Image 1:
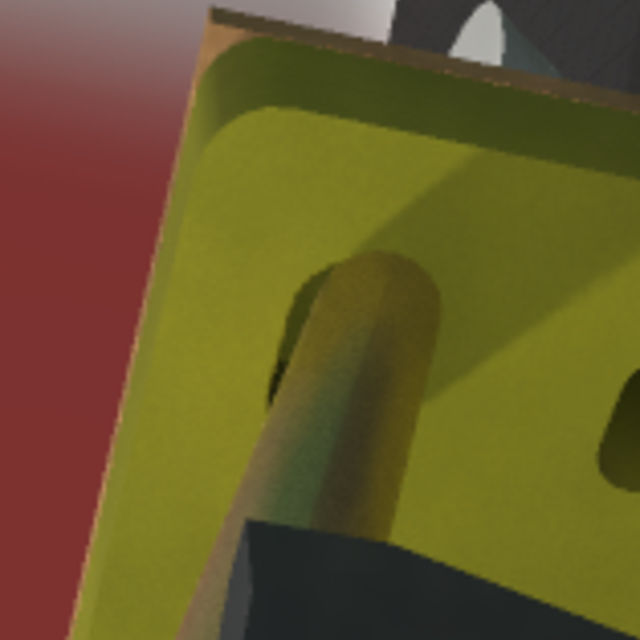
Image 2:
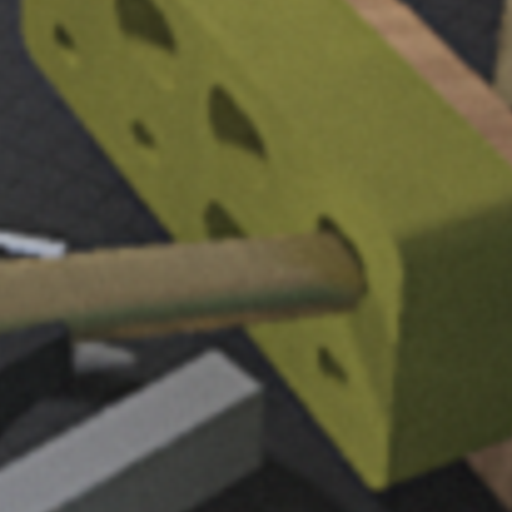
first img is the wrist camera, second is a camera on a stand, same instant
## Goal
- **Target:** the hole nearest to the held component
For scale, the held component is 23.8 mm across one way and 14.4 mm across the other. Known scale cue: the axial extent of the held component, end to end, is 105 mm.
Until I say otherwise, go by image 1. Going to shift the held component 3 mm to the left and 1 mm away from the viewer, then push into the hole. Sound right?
Not yet. Swing the held component's rear end 12 deg to the right, pivoting on its tip. Then make that move, and guide it straight in.

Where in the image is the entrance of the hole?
(341, 362)

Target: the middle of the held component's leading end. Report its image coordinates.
(365, 351)

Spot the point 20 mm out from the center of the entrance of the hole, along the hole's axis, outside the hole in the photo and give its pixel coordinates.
(355, 428)

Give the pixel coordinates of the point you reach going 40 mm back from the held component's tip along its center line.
(316, 504)

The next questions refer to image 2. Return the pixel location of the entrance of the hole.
(341, 256)

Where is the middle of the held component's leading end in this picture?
(339, 271)

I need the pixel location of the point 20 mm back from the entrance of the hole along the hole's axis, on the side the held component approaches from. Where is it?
(268, 280)

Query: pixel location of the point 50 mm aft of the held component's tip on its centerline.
(149, 291)

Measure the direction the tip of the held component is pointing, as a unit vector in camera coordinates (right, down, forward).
[0.88, -0.03, 0.47]

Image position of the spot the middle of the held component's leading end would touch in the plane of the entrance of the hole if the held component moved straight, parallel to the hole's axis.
(346, 269)

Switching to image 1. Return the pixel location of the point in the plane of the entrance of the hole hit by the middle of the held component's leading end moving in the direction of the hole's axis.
(364, 345)

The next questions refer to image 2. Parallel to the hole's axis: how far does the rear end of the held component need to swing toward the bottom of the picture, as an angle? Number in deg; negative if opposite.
+11

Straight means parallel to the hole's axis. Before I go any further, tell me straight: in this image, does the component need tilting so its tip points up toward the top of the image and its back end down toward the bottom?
Yes
